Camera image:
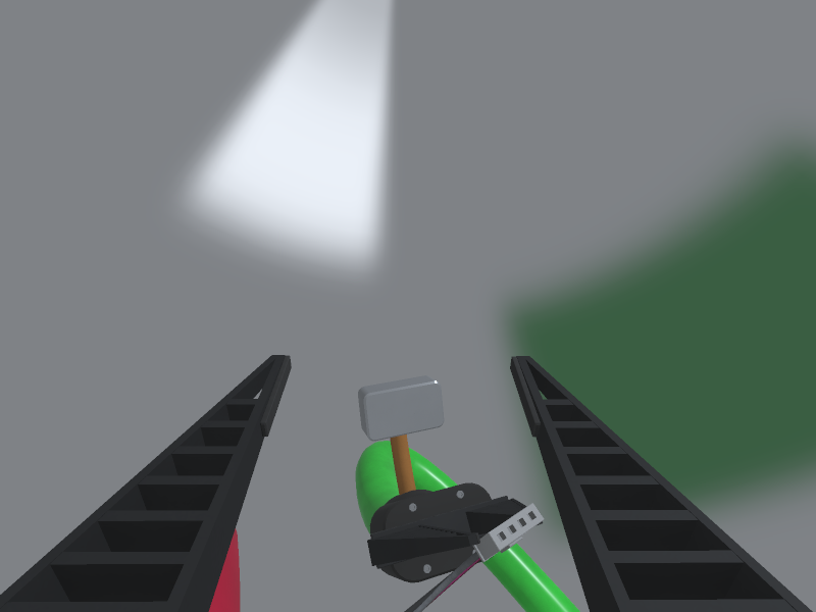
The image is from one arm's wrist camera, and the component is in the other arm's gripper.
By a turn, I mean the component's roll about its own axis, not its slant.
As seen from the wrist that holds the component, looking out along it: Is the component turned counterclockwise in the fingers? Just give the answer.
No

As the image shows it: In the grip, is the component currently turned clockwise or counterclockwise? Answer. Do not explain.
Counterclockwise

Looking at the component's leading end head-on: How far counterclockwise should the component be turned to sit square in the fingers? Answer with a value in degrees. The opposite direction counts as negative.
-14.1

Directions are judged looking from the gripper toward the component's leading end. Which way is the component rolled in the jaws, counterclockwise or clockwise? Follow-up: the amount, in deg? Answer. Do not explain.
Clockwise, 14.1 degrees
